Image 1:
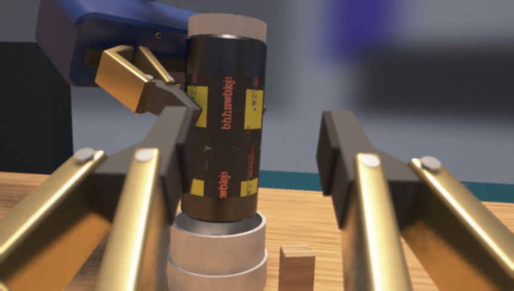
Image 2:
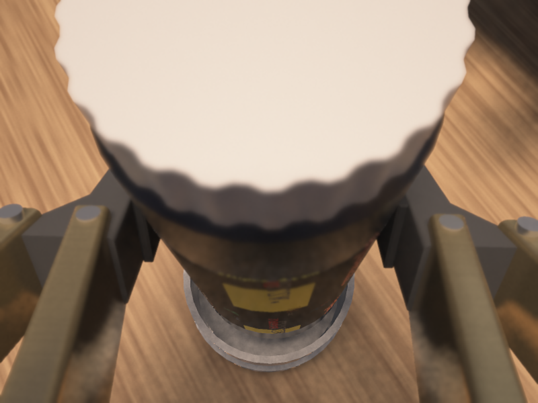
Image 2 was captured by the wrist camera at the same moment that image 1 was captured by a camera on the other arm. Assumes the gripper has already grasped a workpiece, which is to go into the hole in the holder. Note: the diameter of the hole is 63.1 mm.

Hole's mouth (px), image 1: (219,218)
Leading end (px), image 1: (219,210)
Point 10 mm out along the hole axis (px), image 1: (219,205)
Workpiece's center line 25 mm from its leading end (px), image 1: (220,176)
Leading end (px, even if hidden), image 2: (272,266)
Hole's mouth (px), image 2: (269,272)
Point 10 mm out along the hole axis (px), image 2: (269,267)
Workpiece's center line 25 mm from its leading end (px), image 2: (271,247)
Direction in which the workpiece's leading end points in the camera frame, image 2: [0.02, 0.39, 0.92]
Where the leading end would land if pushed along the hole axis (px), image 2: (272,270)
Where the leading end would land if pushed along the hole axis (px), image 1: (218,219)
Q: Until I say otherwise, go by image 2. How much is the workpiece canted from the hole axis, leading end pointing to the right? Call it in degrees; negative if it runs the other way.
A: 1
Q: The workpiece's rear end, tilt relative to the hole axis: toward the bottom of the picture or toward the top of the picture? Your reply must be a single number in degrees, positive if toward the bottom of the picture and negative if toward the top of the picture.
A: -1
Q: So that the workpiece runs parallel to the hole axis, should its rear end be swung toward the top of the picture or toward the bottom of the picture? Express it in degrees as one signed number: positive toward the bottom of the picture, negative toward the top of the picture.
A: 1
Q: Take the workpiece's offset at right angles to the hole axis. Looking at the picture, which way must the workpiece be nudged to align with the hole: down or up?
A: Down
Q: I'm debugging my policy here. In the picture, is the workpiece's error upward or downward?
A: Upward
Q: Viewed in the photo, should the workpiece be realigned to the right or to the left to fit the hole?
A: Left
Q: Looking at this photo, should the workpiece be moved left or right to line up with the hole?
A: It should be moved left.
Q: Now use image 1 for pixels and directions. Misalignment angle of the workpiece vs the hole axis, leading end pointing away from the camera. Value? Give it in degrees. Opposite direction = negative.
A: 0
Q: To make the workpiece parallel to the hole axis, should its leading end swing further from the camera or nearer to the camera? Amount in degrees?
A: 0°
